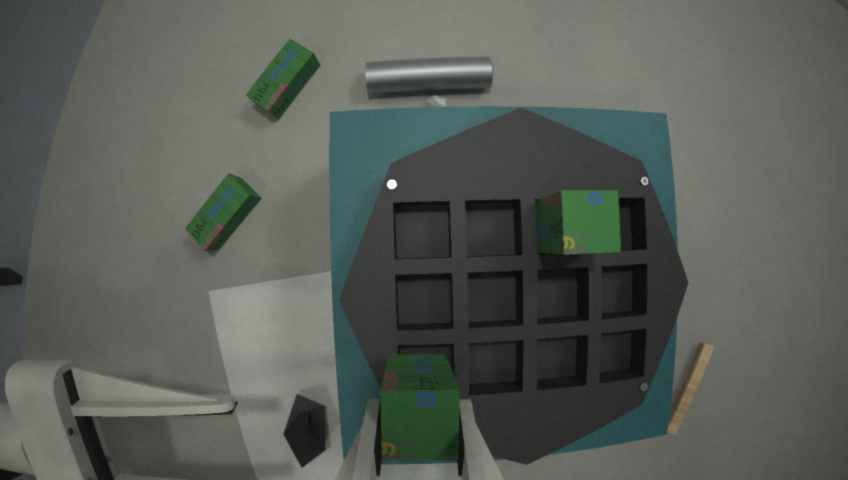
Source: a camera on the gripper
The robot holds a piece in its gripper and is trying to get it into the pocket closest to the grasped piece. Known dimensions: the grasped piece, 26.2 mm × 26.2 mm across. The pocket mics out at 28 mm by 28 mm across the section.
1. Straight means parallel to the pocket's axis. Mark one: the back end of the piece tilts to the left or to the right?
right
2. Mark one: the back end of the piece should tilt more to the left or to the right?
left
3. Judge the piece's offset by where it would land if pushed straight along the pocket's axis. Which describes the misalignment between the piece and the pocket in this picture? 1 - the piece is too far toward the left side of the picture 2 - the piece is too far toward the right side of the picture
1
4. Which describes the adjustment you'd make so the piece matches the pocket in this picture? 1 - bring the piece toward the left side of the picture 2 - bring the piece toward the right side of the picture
2
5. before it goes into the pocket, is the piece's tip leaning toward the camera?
no
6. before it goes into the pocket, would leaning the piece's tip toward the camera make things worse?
no
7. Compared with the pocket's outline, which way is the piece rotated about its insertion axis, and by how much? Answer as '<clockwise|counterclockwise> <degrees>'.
clockwise 1.8
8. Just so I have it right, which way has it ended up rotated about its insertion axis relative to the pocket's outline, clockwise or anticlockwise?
Clockwise
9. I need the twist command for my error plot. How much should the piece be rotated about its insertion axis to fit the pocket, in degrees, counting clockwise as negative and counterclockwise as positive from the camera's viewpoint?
1.8°
